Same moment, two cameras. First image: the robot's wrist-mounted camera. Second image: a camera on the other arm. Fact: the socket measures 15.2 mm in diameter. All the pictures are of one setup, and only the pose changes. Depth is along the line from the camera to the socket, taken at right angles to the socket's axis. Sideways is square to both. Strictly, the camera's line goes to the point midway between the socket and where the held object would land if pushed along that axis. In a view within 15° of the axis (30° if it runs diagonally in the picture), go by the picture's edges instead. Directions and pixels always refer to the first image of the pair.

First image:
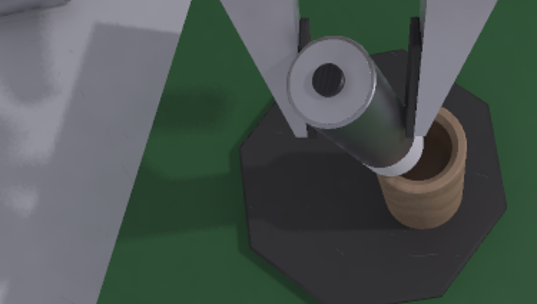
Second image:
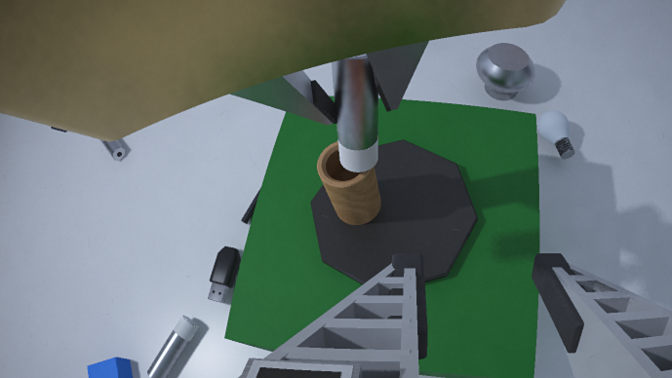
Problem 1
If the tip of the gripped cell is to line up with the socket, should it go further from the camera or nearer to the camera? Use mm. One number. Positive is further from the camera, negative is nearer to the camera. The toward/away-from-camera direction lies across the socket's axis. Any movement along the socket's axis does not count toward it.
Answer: -1.0

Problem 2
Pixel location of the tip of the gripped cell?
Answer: (391, 144)

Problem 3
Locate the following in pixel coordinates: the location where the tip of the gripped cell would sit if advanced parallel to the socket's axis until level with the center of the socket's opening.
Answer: (392, 146)

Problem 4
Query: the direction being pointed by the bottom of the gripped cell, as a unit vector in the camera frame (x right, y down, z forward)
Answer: [0.23, 0.02, 0.97]

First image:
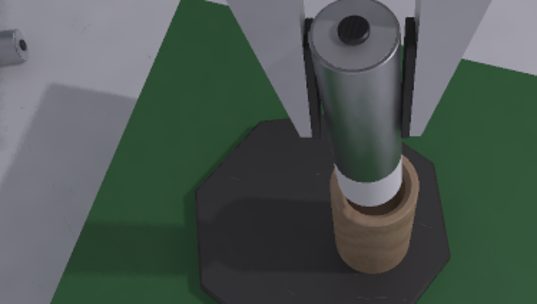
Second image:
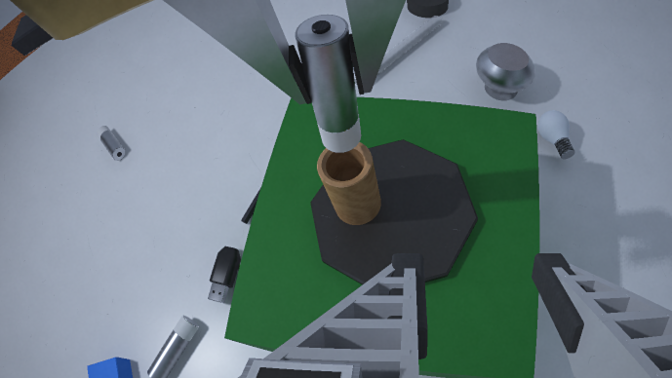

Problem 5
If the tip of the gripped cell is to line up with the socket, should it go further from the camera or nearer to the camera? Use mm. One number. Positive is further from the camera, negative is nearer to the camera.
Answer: +3.7

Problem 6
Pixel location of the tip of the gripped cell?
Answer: (369, 177)

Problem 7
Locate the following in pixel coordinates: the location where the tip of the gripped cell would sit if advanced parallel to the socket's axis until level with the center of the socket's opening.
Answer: (369, 198)

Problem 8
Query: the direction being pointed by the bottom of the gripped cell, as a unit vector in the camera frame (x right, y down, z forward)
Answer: [0.06, 0.32, 0.95]

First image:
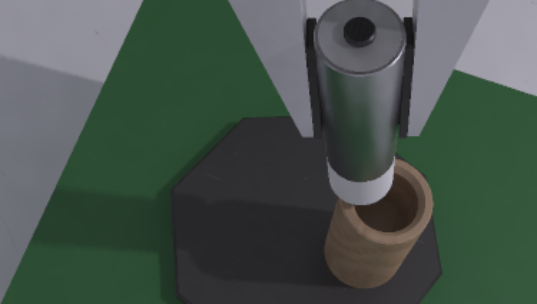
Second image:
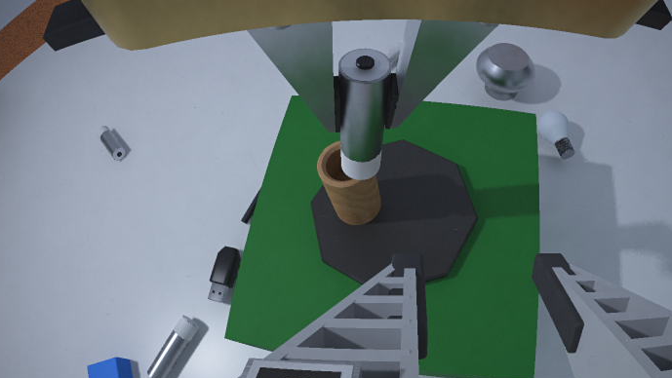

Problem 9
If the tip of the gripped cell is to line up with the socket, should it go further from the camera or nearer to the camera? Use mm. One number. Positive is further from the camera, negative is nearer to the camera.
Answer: -1.4

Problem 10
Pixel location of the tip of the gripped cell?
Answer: (361, 176)

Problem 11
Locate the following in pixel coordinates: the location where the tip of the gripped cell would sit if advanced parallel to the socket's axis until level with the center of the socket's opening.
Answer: (359, 181)

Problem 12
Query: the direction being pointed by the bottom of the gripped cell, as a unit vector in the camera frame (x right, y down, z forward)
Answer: [0.00, 0.31, 0.95]

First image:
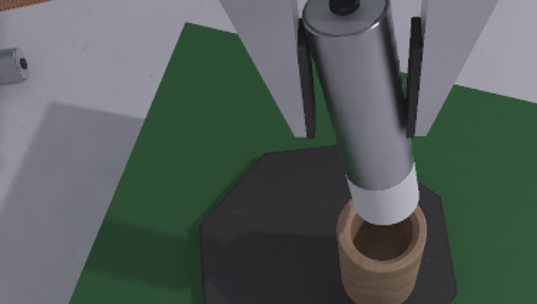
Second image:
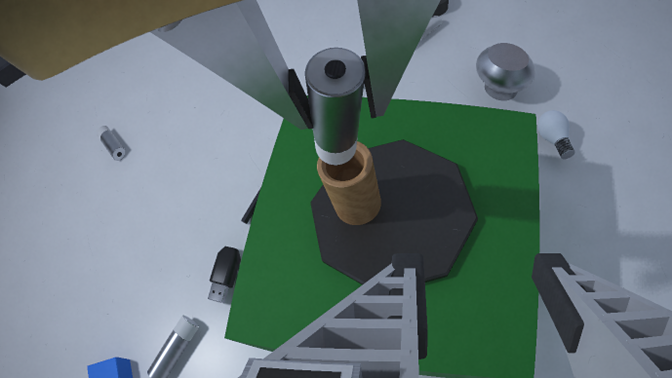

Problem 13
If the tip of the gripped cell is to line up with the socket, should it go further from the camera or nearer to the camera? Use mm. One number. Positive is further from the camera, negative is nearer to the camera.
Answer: -1.7

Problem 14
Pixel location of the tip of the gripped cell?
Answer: (386, 199)

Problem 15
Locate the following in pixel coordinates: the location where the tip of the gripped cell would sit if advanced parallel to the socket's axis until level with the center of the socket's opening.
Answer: (384, 222)

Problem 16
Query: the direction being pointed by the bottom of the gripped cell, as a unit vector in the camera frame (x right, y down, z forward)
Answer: [0.16, 0.53, 0.83]

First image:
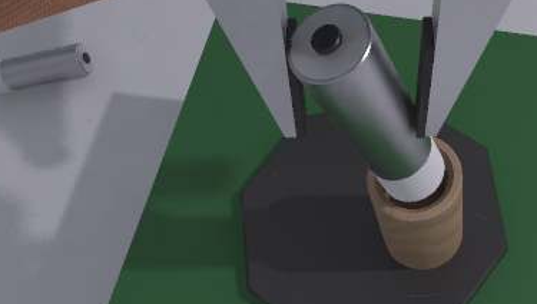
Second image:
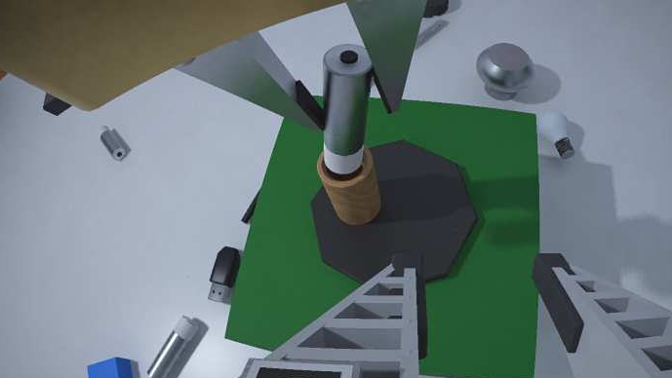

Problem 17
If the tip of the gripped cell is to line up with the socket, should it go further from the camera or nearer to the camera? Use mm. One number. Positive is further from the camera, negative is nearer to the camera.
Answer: +0.2

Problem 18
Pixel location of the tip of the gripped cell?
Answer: (413, 172)

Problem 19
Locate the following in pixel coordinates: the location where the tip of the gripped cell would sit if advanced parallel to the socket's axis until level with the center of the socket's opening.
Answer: (413, 176)

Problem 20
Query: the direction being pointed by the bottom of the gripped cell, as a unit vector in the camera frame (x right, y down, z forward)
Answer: [0.33, 0.28, 0.90]
